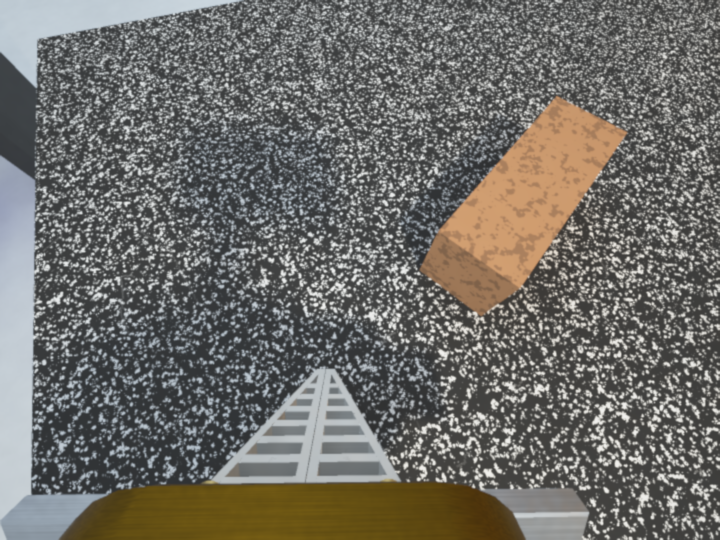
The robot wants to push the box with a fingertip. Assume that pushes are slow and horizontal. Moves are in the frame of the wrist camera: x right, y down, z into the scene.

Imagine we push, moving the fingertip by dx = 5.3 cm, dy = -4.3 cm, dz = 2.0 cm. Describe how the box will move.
It slides along with almost no turn.
